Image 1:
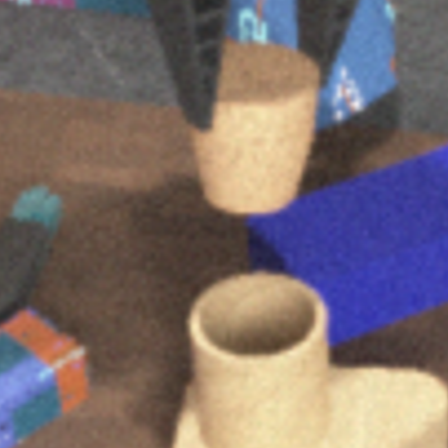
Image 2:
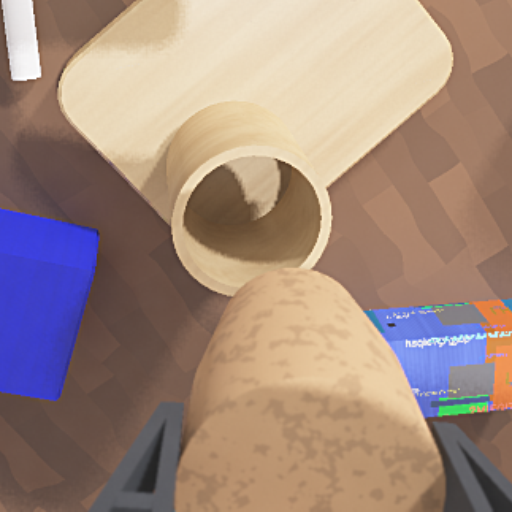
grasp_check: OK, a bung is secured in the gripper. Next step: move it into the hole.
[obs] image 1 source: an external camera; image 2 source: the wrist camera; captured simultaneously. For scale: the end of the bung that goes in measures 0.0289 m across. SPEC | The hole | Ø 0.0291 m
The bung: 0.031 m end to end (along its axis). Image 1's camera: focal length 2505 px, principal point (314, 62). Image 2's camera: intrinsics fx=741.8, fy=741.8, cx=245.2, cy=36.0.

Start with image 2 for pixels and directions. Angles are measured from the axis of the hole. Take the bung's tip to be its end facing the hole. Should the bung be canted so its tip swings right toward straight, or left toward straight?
Left
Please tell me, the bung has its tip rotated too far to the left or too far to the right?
Too far to the right.
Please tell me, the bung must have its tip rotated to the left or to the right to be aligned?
To the left.
